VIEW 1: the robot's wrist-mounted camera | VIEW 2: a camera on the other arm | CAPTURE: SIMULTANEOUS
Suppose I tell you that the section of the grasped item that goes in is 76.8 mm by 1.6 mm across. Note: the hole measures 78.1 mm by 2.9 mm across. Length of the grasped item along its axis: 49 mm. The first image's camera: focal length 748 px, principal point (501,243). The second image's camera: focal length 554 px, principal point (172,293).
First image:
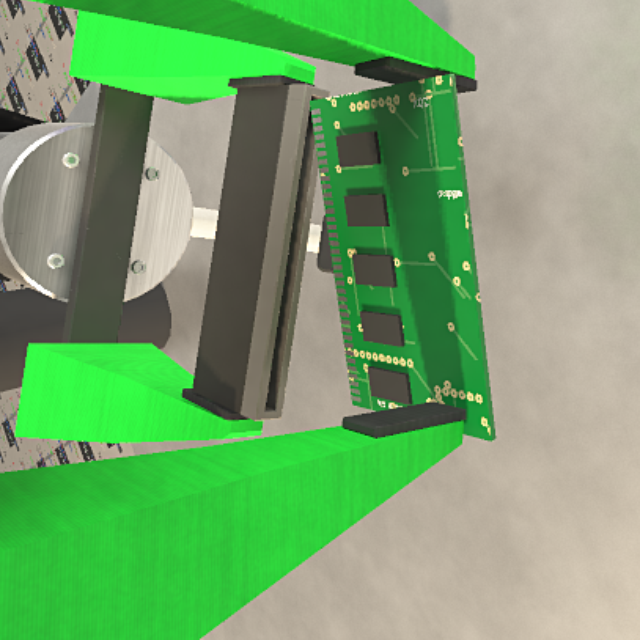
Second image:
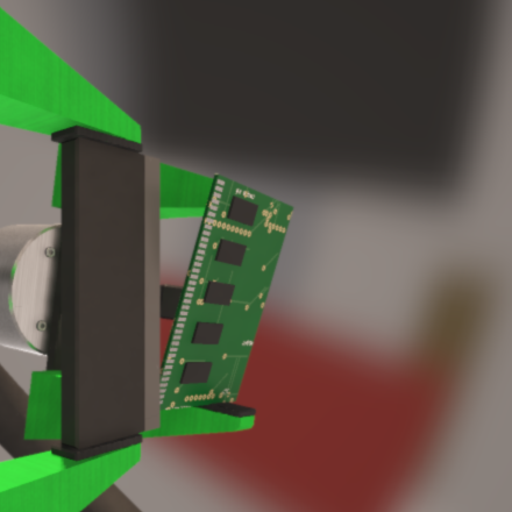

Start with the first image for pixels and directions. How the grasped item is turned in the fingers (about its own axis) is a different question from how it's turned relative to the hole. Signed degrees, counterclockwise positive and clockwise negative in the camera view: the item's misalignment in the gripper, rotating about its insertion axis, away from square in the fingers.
11.9°

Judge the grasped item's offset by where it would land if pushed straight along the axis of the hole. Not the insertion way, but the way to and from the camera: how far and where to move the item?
7.8 mm closer to the camera

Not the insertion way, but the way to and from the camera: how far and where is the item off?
7.8 mm too far from the camera

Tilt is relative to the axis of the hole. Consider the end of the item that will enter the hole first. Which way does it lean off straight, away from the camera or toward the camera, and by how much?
Away from the camera, 1.6°

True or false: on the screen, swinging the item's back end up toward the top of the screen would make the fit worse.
True

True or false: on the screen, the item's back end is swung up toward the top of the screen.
True

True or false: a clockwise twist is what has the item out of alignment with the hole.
False

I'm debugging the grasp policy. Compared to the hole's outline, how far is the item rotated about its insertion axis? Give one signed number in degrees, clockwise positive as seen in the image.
-16.1°
